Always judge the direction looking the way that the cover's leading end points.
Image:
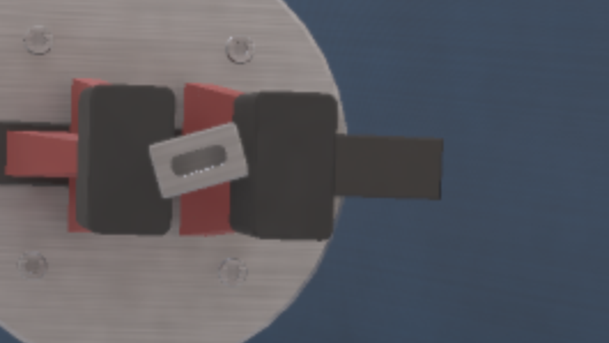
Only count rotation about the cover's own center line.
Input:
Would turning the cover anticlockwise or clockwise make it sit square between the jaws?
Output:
anticlockwise
